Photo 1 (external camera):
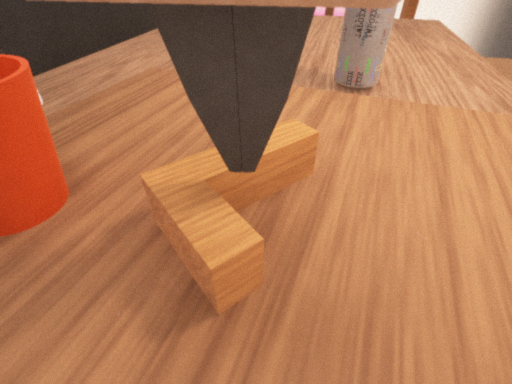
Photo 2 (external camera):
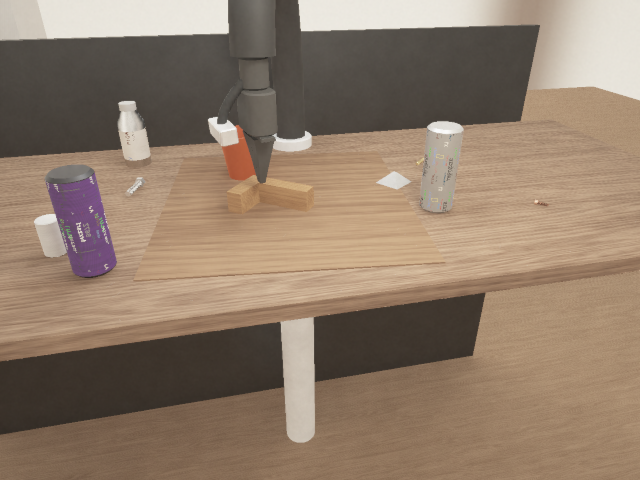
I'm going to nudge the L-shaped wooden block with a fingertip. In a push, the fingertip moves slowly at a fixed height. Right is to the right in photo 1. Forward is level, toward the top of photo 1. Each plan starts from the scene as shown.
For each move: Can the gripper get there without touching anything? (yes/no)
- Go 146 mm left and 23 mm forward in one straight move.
no
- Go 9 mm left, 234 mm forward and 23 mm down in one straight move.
yes
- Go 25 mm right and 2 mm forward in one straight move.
yes
